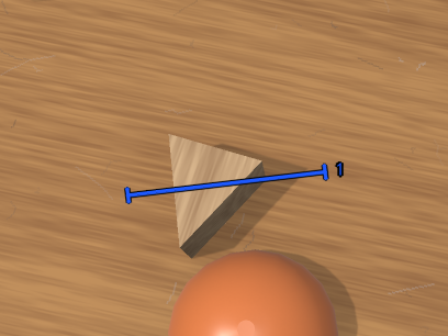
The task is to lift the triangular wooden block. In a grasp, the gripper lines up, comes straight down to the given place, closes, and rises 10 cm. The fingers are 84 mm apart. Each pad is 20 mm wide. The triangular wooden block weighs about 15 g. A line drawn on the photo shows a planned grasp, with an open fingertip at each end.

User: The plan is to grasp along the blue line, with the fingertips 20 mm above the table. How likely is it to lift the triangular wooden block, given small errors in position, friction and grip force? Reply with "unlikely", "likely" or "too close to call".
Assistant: likely
